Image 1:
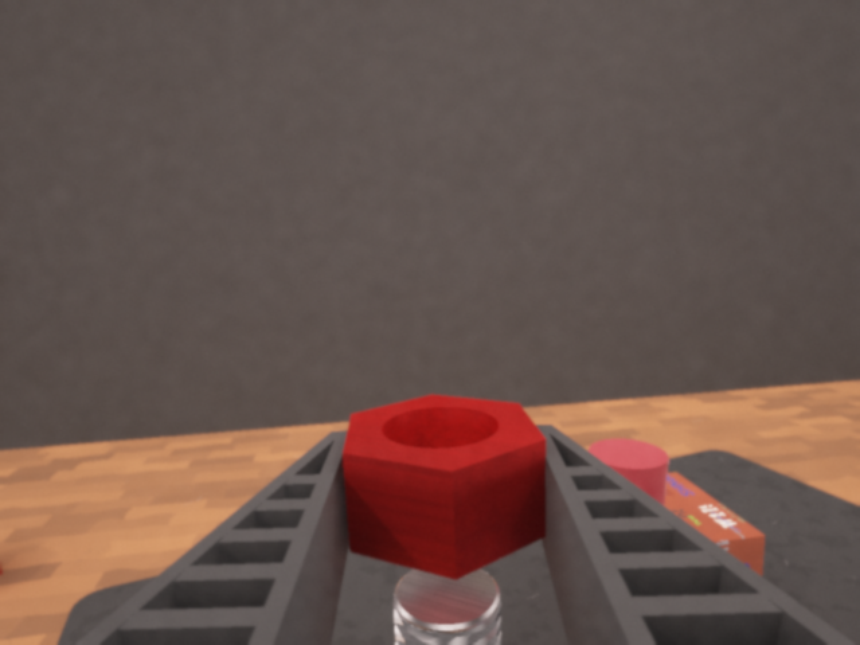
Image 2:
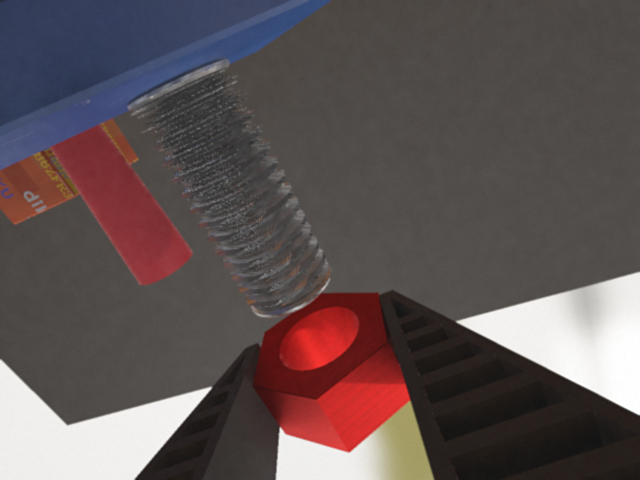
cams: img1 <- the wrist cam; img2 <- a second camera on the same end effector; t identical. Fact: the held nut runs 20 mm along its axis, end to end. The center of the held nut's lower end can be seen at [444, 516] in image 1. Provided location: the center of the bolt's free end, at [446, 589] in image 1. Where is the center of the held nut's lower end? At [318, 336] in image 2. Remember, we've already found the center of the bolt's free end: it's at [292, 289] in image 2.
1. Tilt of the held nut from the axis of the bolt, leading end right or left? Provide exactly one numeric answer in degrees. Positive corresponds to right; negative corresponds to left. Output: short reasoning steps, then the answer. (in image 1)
Leading end at [444, 516]
20 mm back along its center line: [440, 427]
If it were straight, that would be at [441, 427]
The difference has a component of 0.7 px left
At about 4.81 px/mm, that's 0.7 / 4.81 = 0.1 mm
Its rear end leans asin(0.1 / 20) = 0° that way
=> 0
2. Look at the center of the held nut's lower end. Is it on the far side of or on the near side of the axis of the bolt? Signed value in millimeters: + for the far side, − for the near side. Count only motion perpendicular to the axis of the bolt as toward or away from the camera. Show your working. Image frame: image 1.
Image 1: leading end at [444, 516], bolt at [446, 589]
Image 2: leading end at [318, 336], bolt at [292, 289]
Let g be the gap along the axis, d the offset away from image 1's camera, and s the offset to the right in image 1
s ≈ 0.0 mm
In image 1 it looks 14.1 mm out along the axis: 0.81 g + 0.58 d = 14.1
In image 2 it looks 15.1 mm out along the axis: 0.89 g - 0.45 d - 0.12 s = 15.1
Solving: g = 17.1 mm, d = 0.4 mm
=> 0.4
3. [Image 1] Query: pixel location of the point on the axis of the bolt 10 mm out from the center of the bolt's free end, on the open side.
[445, 547]
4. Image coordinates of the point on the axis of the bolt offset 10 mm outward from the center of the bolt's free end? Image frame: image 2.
[307, 317]
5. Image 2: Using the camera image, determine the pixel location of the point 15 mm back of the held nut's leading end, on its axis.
[339, 373]
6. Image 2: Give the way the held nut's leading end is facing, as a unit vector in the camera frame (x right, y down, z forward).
[-0.41, -0.82, -0.39]
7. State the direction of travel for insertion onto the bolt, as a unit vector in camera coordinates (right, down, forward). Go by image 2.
[-0.40, -0.83, -0.39]
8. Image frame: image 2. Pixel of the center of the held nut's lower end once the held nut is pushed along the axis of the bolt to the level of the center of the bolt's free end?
[292, 288]
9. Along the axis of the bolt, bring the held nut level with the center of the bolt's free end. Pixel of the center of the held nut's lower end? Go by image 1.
[446, 589]
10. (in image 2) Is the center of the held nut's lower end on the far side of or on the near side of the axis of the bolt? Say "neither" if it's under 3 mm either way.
neither
